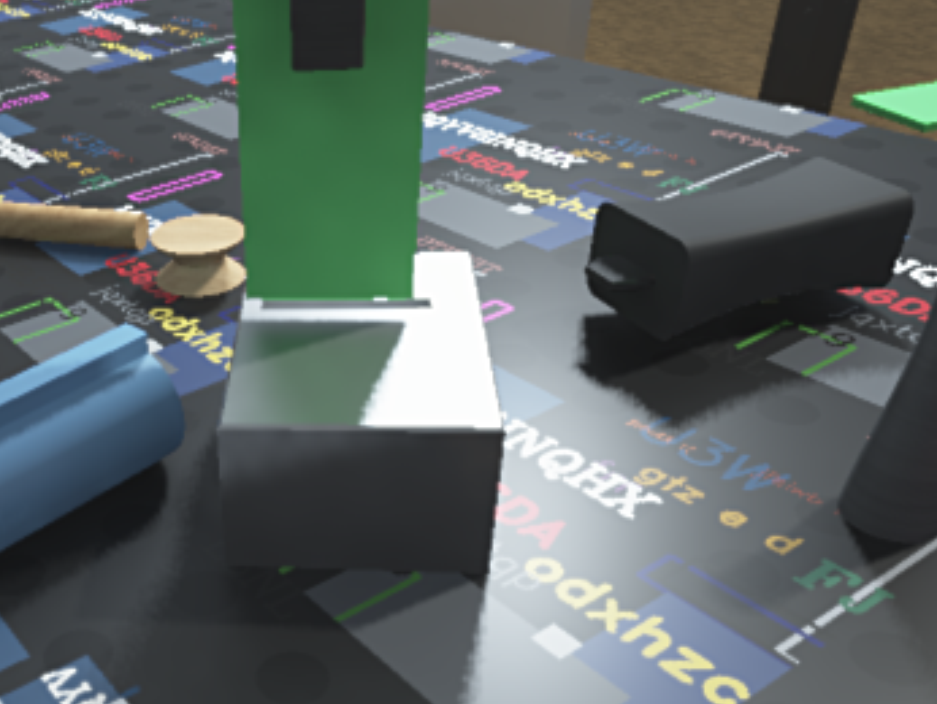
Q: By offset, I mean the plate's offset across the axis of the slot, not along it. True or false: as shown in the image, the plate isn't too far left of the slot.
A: False

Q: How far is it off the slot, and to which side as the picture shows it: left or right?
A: 3.9 mm to the left

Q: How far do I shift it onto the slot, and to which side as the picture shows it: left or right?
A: 3.9 mm to the right

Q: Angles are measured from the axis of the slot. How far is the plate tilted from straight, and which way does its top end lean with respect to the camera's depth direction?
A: 2 degrees, top end toward the camera

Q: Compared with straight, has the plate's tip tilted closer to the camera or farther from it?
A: Farther from the camera.

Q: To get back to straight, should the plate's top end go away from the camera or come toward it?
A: Away

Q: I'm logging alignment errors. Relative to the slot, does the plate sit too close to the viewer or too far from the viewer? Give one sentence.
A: It sits too close to the viewer.

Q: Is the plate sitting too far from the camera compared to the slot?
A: No

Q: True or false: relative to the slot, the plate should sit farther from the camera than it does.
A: True
